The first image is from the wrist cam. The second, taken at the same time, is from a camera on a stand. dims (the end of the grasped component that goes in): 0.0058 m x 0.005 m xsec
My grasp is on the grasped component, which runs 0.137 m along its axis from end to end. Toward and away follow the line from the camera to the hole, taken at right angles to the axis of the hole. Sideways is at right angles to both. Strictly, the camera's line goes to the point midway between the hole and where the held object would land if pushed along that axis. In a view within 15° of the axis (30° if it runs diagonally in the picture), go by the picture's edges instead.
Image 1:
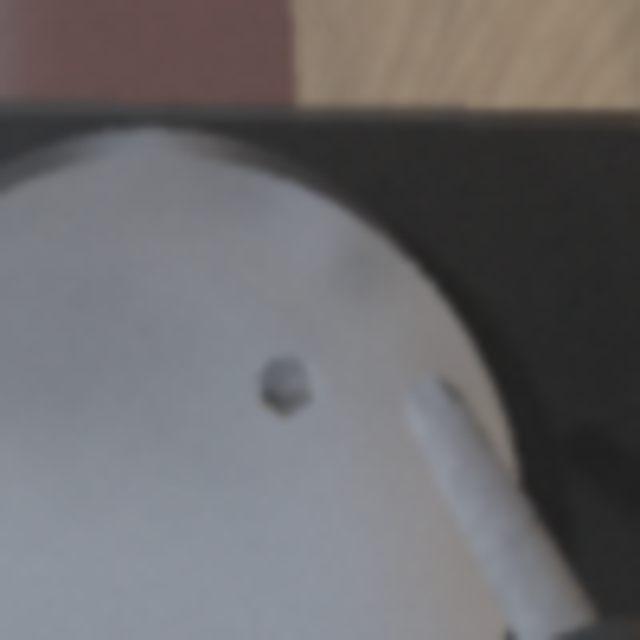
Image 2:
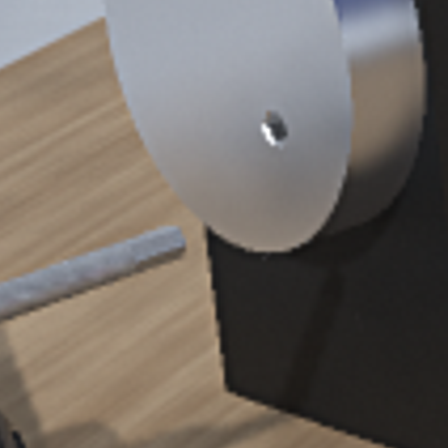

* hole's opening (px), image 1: (287, 387)
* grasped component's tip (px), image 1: (432, 403)
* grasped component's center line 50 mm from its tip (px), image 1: (549, 616)
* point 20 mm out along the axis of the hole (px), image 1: (309, 450)
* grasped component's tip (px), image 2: (178, 240)
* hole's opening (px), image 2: (275, 128)
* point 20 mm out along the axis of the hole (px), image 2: (175, 161)
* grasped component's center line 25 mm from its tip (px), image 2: (44, 287)
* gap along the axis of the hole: 25.3 mm
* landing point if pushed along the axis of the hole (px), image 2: (304, 196)
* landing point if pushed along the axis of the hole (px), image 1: (391, 329)
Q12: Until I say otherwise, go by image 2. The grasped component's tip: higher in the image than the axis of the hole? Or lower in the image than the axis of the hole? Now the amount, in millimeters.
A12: lower, 12.3 mm
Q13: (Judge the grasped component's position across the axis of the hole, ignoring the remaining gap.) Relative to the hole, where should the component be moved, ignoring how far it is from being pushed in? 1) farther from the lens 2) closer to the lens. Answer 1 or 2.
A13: 1
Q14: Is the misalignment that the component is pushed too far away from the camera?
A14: No
